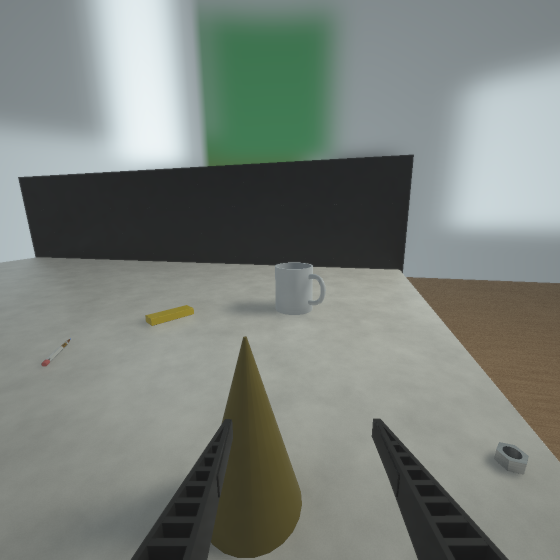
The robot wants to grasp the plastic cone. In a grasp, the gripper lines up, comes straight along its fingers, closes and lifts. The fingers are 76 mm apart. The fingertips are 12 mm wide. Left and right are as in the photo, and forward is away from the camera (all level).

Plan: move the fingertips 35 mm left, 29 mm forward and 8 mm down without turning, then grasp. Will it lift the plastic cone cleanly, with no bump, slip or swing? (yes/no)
yes

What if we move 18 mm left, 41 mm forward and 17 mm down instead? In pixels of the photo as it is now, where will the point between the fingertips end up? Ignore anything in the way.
[271, 404]

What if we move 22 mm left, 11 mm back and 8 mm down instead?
[261, 458]
